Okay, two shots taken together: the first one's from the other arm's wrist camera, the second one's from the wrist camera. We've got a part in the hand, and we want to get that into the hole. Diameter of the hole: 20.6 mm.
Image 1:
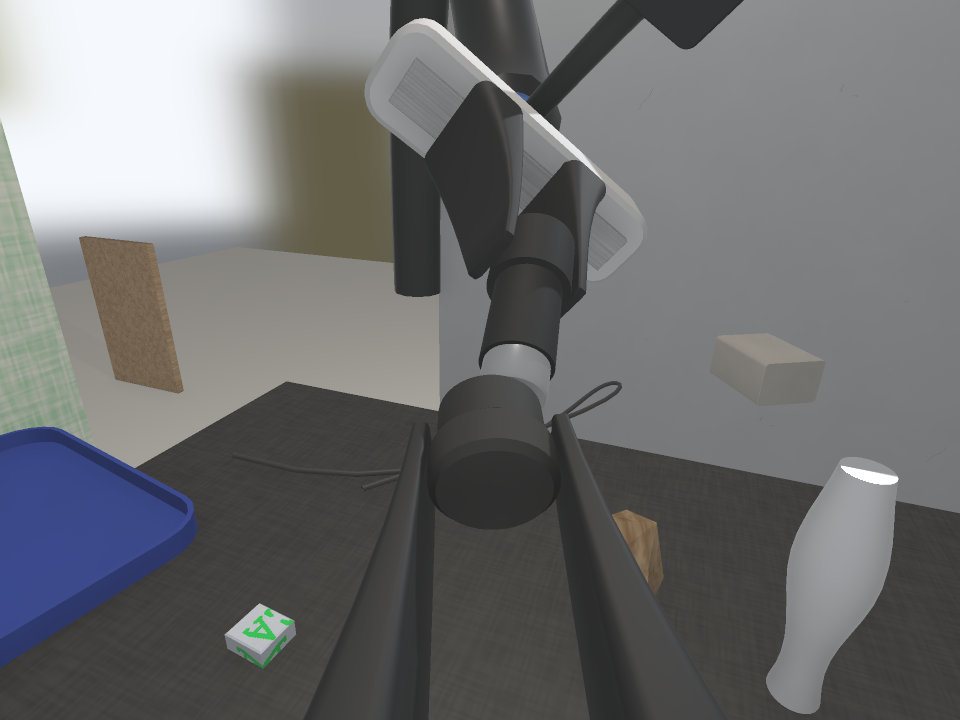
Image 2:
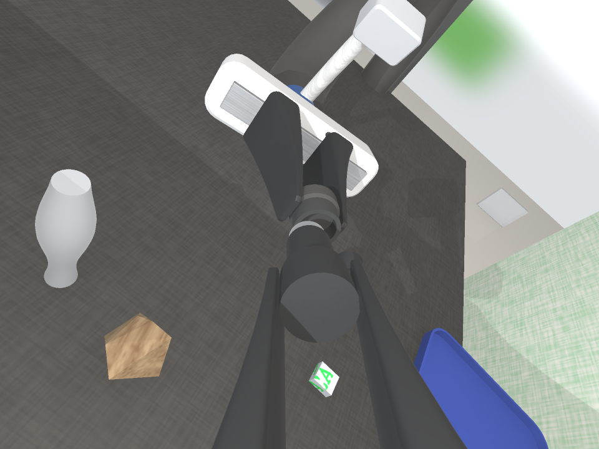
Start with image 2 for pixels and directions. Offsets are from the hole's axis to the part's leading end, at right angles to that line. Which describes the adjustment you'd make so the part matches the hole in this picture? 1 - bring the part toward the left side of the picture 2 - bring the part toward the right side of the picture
2
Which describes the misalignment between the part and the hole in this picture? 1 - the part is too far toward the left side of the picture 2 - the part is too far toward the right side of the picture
1
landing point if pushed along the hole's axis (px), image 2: [305, 227]
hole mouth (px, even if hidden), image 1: [490, 415]
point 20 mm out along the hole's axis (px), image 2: [321, 255]
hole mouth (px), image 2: [317, 229]
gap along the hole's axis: 8.8 mm
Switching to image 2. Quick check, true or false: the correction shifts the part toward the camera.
False
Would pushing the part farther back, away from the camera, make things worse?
No
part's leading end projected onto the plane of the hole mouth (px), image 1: [514, 420]
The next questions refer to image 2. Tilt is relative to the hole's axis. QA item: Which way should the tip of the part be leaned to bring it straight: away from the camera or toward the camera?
The tip should be leaned 18° toward the camera.
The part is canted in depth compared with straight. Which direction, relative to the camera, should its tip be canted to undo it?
Toward the camera
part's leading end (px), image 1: [511, 397]
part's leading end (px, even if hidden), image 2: [307, 238]
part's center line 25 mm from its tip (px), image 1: [522, 327]
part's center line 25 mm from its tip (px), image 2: [311, 259]
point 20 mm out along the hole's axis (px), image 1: [487, 366]
